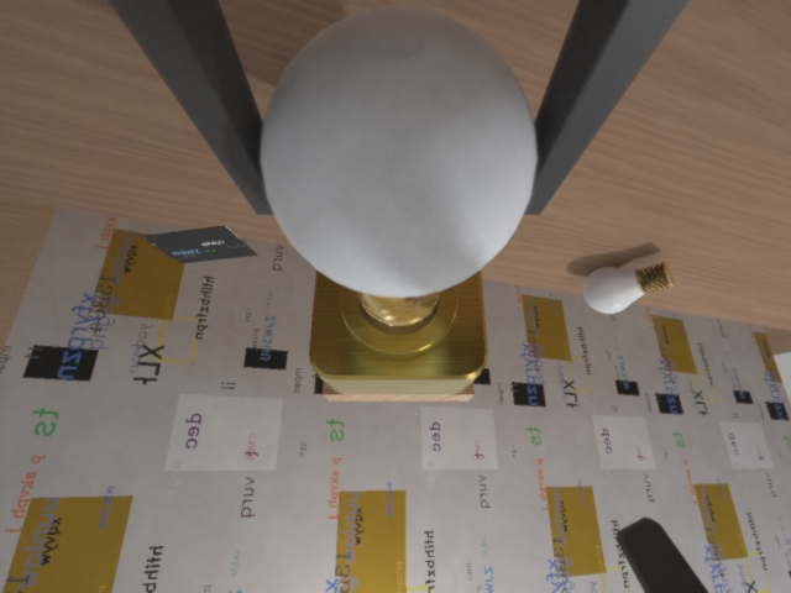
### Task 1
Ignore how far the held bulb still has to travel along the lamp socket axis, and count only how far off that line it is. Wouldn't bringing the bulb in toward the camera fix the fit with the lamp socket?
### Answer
No

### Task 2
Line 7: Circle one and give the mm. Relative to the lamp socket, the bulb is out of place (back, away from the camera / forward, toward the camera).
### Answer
Forward, toward the camera, 1.9 mm
